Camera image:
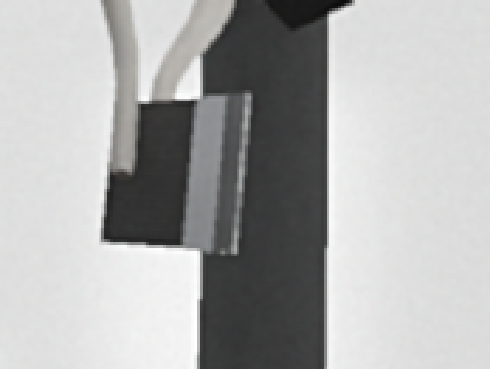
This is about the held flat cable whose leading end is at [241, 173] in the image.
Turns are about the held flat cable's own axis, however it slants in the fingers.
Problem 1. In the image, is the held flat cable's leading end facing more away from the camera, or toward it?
toward
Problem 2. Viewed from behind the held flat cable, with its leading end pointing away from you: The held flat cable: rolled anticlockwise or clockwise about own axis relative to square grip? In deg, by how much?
clockwise, 20°
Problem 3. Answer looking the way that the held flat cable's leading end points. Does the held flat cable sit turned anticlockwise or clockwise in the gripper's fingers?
clockwise
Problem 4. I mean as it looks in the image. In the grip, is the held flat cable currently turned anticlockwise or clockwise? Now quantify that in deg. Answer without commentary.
anticlockwise, 20°
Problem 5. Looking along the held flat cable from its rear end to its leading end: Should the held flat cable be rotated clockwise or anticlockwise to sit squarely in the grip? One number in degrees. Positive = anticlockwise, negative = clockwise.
+20
